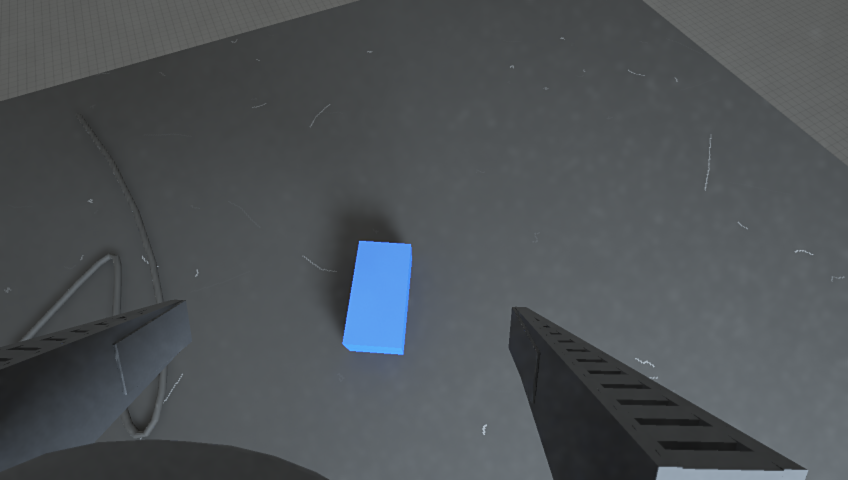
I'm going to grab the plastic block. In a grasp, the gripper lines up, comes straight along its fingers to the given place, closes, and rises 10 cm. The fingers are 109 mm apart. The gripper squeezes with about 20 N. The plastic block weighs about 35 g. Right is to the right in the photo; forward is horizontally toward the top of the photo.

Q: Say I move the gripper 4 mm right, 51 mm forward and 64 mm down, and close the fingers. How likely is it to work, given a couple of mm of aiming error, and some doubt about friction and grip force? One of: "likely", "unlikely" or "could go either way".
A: could go either way

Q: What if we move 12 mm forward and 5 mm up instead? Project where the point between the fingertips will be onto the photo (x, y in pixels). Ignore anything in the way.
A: (349, 286)

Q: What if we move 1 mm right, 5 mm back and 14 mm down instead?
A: (358, 346)
